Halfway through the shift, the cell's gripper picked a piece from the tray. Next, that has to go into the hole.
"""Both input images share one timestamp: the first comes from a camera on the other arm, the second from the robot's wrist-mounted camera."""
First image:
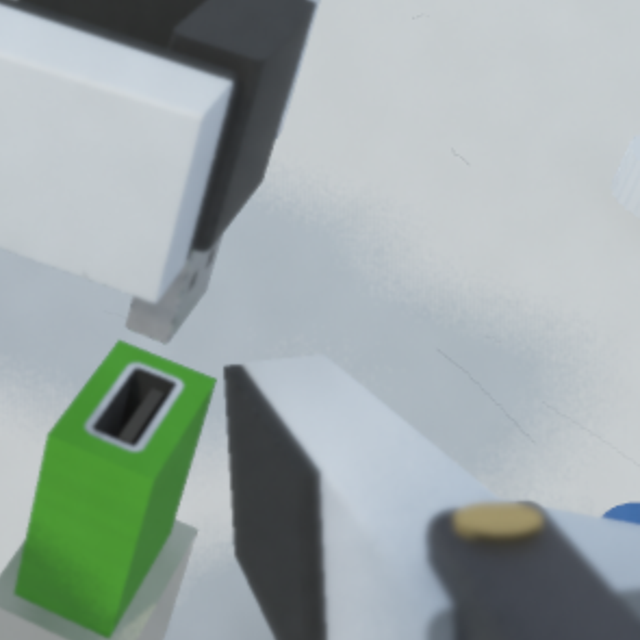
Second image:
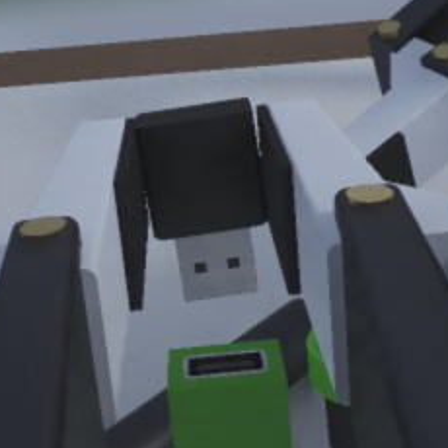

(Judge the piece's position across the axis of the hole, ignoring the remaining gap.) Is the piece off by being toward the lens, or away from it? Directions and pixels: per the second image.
Away from the lens, 1 mm.
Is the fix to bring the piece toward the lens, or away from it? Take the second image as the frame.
Toward the lens, 1 mm.
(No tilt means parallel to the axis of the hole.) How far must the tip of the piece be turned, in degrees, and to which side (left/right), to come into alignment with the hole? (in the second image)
3 degrees, left
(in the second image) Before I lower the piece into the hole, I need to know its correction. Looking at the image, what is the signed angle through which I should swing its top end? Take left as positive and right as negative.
-3°
